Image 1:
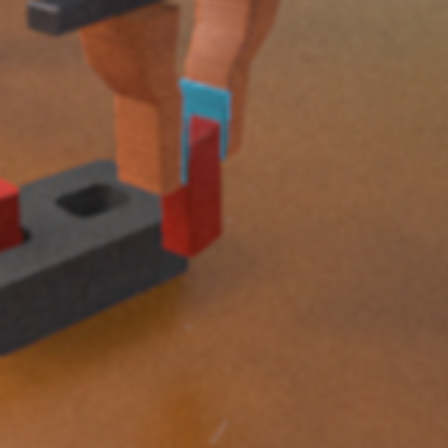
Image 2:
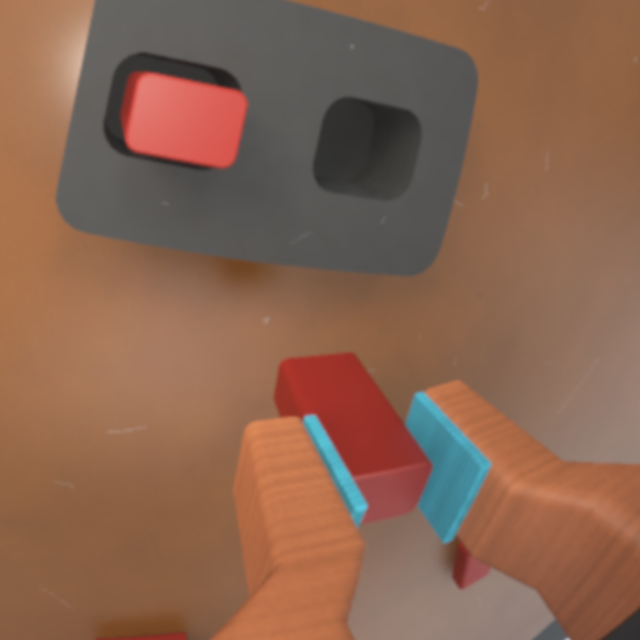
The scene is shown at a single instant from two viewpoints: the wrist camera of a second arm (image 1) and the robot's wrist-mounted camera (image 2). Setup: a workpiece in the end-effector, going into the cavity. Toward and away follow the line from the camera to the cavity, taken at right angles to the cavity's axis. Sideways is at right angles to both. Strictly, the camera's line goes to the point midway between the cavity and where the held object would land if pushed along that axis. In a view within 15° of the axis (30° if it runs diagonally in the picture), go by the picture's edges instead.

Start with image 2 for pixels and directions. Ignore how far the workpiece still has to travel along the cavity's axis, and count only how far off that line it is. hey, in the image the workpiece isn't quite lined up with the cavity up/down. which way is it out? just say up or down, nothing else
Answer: down
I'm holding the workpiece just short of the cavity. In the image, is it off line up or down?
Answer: down
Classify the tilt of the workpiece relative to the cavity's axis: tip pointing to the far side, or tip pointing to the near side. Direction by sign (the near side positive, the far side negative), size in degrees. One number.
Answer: -5
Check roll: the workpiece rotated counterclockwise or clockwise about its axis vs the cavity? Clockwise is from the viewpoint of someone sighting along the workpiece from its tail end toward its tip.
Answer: Counterclockwise
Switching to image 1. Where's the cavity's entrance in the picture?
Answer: [93, 200]
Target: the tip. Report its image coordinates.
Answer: [193, 240]
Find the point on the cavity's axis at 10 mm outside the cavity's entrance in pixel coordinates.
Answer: [93, 170]
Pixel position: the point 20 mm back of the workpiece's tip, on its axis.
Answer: [191, 176]
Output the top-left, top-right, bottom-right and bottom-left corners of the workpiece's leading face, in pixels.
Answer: [161, 247], [194, 222], [225, 233], [193, 259]
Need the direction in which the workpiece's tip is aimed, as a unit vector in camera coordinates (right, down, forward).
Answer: [0.05, 0.86, 0.50]
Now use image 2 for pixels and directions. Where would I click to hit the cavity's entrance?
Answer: [370, 150]
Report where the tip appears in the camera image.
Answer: [315, 378]
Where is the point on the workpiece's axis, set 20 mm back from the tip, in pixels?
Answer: [347, 441]
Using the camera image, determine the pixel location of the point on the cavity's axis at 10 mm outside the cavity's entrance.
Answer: [399, 159]
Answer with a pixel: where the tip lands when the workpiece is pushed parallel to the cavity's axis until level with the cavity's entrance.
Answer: [306, 365]
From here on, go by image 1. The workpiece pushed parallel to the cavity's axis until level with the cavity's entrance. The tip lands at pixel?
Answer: [193, 255]
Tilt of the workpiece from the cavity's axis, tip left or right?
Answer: Right
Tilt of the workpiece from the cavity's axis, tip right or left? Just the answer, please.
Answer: Right
